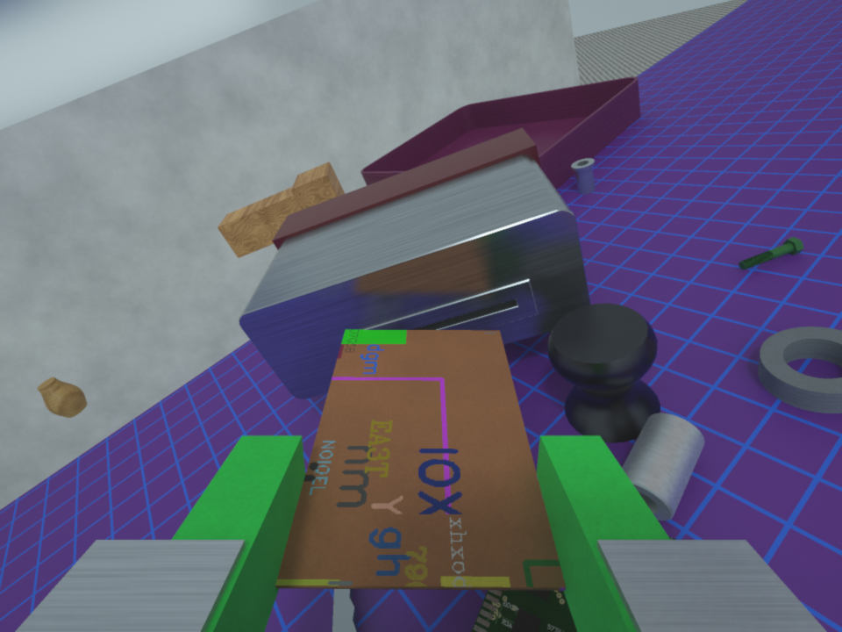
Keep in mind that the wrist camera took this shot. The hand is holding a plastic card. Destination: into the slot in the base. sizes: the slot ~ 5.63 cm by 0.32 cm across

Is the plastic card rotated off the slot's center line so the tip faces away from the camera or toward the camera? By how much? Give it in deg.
away, 3.5 degrees
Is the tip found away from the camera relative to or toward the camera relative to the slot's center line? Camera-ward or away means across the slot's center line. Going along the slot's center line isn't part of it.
toward
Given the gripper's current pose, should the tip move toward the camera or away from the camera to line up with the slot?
away
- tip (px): (422, 330)
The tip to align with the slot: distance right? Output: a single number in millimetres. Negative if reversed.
7.8
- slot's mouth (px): (443, 324)
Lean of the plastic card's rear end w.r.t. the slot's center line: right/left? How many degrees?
left, 0.2 degrees
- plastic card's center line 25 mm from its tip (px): (421, 376)
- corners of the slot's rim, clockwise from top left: (373, 341), (515, 299), (517, 306), (376, 347)
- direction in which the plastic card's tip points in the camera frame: [0.01, -0.53, 0.85]
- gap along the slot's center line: 11.2 mm
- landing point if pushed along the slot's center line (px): (422, 312)
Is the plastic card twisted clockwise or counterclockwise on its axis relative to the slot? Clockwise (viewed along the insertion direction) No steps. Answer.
clockwise
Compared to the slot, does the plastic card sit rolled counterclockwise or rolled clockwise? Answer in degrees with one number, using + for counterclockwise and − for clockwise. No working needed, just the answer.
-20.2
